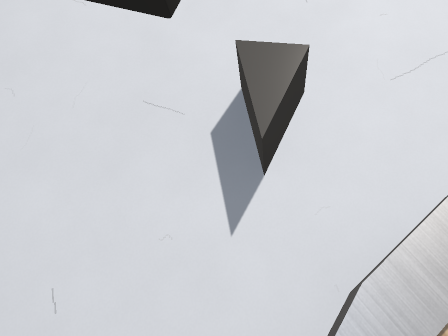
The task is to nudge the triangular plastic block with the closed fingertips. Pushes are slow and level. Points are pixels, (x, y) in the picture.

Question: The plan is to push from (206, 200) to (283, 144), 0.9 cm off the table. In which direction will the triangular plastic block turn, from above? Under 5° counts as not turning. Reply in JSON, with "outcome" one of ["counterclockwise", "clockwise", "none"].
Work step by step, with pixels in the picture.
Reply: In the picture, it goes mostly right.
The center of mass is at (269, 96). Projected to the push's height, it's at (269, 106).
The push's line passes below the center of mass.
Pushing right, below the center of mass, turns it counterclockwise.
Answer: {"outcome": "counterclockwise"}
